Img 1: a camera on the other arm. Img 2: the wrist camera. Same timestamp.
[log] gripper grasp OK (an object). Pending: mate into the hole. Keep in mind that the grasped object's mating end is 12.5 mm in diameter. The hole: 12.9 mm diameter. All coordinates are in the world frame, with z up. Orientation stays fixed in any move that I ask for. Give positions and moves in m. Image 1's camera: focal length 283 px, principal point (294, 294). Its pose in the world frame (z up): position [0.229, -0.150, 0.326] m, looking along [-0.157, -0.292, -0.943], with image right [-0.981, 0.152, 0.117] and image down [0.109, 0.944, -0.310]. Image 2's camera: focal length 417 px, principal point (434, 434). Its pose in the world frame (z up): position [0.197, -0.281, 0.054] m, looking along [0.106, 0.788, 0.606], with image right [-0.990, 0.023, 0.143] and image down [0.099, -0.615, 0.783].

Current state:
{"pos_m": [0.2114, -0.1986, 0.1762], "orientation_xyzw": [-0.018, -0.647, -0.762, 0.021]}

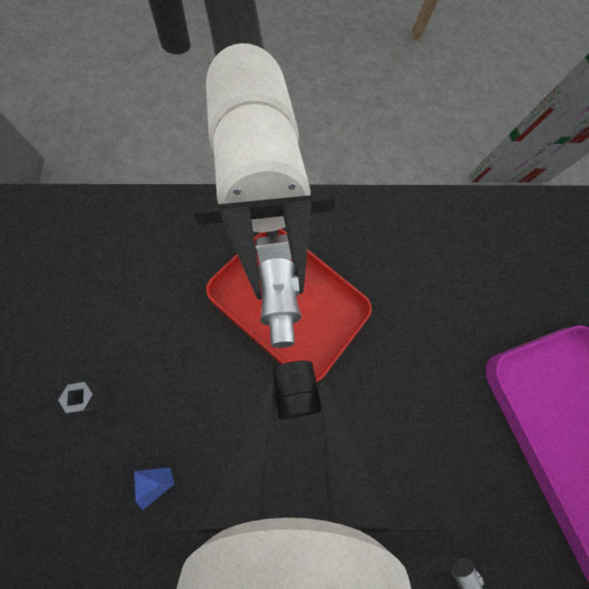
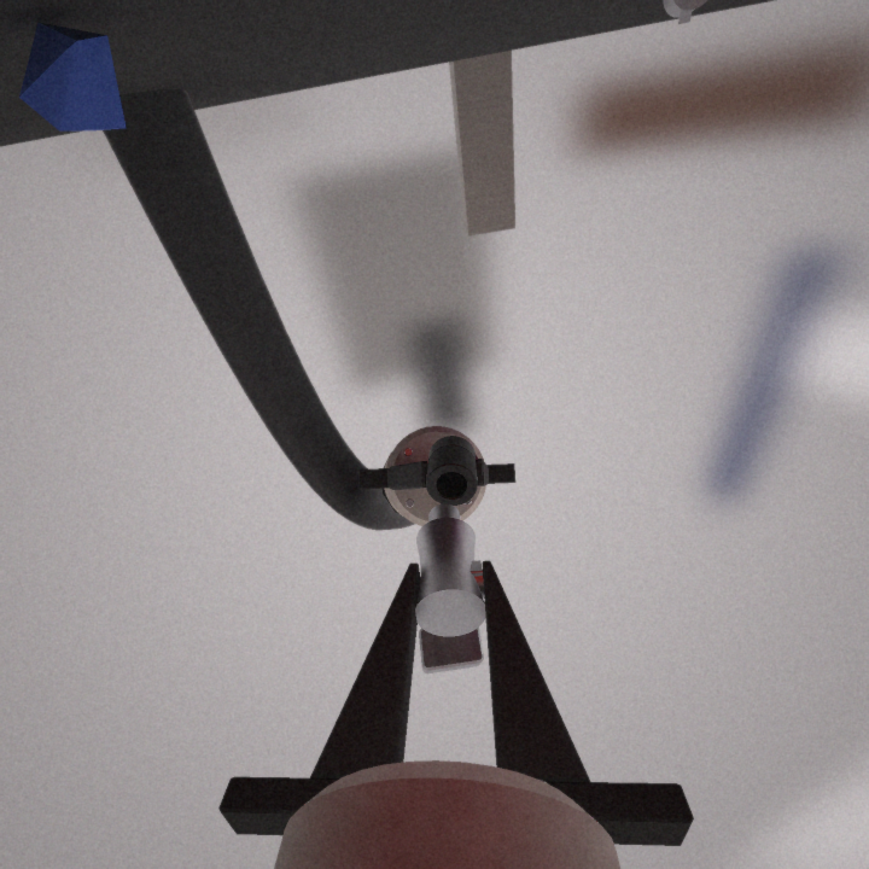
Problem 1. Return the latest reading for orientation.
[-0.018, -0.647, -0.762, 0.021]
